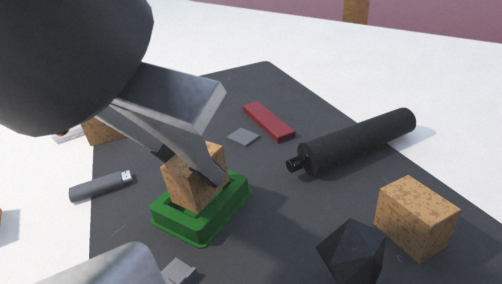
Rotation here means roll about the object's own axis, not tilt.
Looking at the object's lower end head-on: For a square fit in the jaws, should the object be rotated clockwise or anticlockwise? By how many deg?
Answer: 0 degrees
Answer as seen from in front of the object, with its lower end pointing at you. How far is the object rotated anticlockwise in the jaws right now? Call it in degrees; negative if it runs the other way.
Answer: 0
